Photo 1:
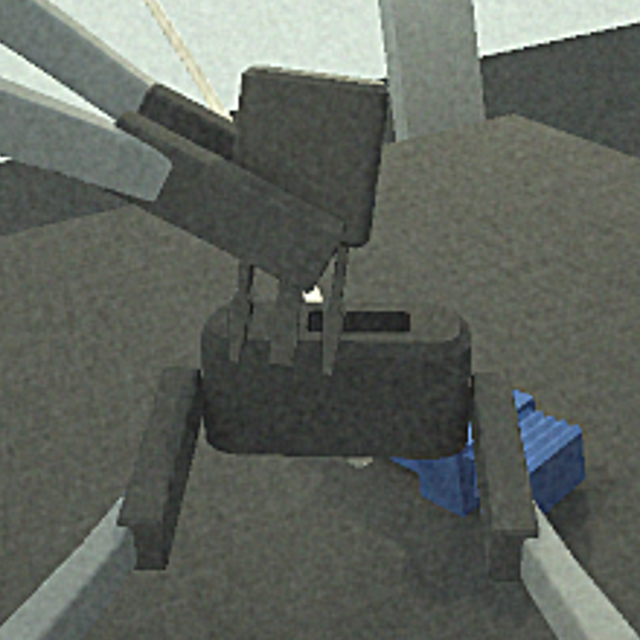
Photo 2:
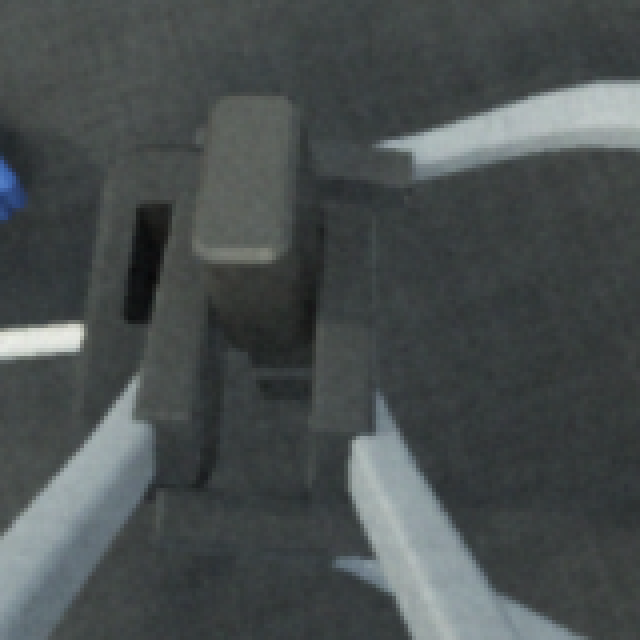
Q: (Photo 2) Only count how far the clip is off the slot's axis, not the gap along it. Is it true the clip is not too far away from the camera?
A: Yes
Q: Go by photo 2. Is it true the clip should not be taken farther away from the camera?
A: No
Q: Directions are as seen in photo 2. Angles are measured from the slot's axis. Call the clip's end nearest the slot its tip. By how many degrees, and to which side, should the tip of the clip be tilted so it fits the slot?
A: 6° to the left
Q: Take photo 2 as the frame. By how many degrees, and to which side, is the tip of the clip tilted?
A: 6° to the right
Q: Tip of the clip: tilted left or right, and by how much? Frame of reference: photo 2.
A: Right by 6°
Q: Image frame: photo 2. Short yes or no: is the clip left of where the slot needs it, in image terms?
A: No
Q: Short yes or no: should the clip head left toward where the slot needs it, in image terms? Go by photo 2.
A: Yes
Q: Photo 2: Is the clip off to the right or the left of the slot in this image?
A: The right
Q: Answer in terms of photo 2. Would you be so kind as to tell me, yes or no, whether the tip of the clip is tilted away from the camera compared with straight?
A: No
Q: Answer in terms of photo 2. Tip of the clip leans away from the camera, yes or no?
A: No
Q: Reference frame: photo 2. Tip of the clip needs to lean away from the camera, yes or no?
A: Yes
